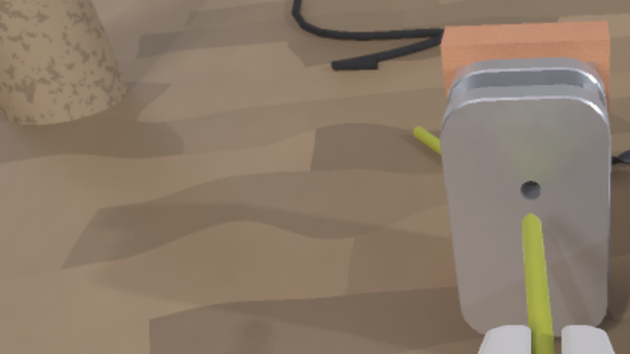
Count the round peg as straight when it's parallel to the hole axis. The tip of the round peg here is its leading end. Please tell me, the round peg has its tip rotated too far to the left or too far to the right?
Too far to the left.
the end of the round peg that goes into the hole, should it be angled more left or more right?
right
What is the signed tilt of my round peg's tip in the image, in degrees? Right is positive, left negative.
-3°
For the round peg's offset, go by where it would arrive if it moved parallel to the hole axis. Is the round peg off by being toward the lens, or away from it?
Away from the lens, 2.4 mm.
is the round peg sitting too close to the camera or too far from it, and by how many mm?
too far from the camera, 2.4 mm
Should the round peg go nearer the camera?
Yes
